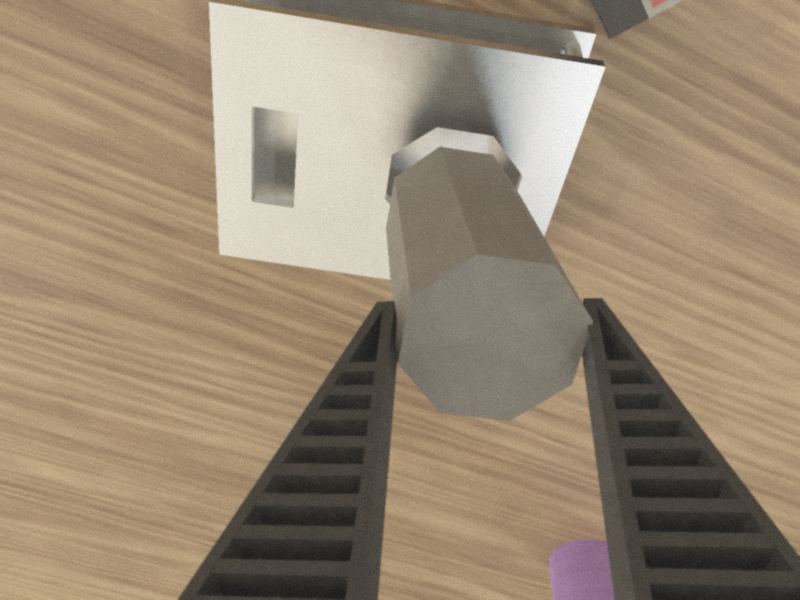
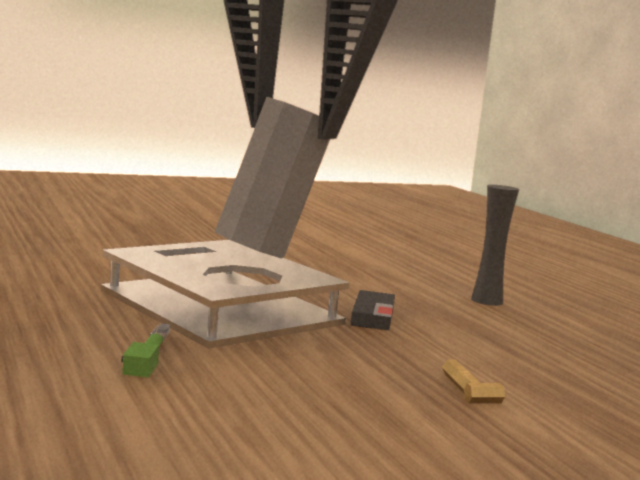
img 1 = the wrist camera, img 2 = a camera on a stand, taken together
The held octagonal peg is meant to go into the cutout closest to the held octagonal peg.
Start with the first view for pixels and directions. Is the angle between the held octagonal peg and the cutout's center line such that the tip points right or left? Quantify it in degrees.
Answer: Left, 7°

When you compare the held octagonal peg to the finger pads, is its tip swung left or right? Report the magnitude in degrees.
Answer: Left, 8°

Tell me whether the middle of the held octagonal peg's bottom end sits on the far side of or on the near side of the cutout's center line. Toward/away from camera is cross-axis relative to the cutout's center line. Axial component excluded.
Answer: Near side

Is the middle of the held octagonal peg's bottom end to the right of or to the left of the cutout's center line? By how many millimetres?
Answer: 0 mm

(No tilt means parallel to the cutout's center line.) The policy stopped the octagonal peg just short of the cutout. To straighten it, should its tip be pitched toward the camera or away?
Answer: Its tip should be pitched toward the camera.

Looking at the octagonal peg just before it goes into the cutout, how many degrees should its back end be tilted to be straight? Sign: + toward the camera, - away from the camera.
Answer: -17°
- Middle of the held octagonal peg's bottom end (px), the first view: [453, 212]
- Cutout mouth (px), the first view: [452, 187]
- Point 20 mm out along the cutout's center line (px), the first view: [451, 226]
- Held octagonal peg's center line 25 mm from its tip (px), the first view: [463, 245]
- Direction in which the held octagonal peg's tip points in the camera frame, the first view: [-0.05, -0.46, 0.89]
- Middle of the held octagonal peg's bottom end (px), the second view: [249, 244]
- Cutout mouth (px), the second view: [243, 275]
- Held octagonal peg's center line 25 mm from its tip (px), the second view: [266, 202]
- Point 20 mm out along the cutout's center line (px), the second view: [246, 239]
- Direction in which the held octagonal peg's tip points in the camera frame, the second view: [-0.37, 0.93, 0.04]
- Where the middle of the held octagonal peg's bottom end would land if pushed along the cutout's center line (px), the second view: [247, 274]
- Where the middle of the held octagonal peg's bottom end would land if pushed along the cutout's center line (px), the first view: [453, 180]

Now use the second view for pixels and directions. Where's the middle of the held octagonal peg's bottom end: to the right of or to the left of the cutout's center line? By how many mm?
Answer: Right, 2 mm
